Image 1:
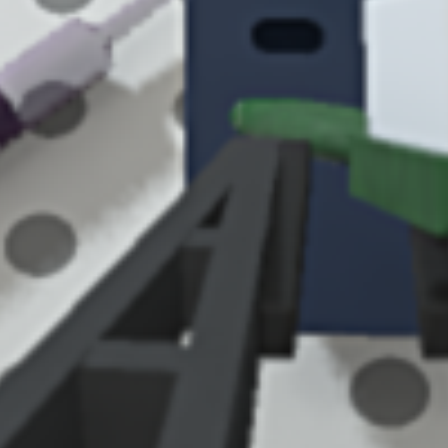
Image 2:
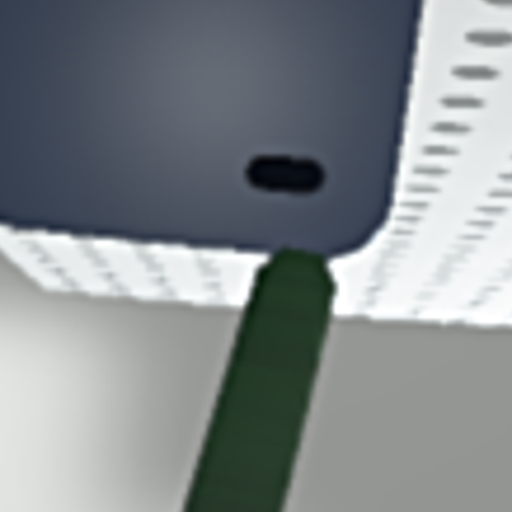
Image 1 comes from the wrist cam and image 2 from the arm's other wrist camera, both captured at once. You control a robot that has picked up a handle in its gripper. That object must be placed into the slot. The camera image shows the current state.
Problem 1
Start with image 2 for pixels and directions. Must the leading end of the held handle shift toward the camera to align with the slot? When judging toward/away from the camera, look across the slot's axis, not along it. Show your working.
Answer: Image 2: leading end at (302, 257), slot at (285, 174)
Image 1: leading end at (266, 116), slot at (287, 36)
Let g be the gap along the axis, d the offset away from image 2's camera, and s the offset to the right in image 2
s ≈ 1.6 mm
In image 2 it looks 10.1 mm out along the axis: 0.41 g + 0.91 d - 0.01 s = 10.1
In image 1 it looks 10.8 mm out along the axis: 0.29 g - 0.91 d + 0.29 s = 10.8
Solving: g = 29.2 mm, d = -2.0 mm
=> no
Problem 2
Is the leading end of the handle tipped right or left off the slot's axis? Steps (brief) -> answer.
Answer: Leading end at (302, 257)
30 mm back along its center line: (249, 453)
If it were straight, that would be at (311, 395)
The difference has a component of 65.9 px left
At about 9.73 px/mm, that's 65.9 / 9.73 = 6.8 mm
Its tail end leans asin(6.8 / 30) = 13° that way, so its leading end points right
=> right
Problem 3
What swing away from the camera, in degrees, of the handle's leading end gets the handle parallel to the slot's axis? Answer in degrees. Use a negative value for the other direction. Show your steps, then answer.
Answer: Leading end at (302, 257)
30 mm back along its center line: (249, 453)
If it were straight, that would be at (311, 395)
The difference has a component of 65.5 px away from the camera
At about 7.93 px/mm, that's 65.5 / 7.93 = 8.3 mm
Its tail end leans asin(8.3 / 30) = 16° that way, so its leading end points toward the camera
=> 16
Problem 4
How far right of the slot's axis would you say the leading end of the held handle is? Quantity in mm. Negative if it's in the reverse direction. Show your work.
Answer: Leading end at (302, 257), slot at (285, 174)
Gap along the axis ≈ 29.0 mm
Pushed straight in, it lands at (296, 160)
Its miss has a component of 11.3 px right
Scale that way ≈ 7.25 px/mm
Offset = 11.3 / 7.25 = 1.6 mm
=> 1.6
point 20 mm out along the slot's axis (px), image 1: (280, 77)
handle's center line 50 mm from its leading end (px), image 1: (331, 134)
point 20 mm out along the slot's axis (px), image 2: (288, 240)
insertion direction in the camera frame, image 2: [0.01, -0.32, 0.95]
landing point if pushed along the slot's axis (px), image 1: (279, 50)
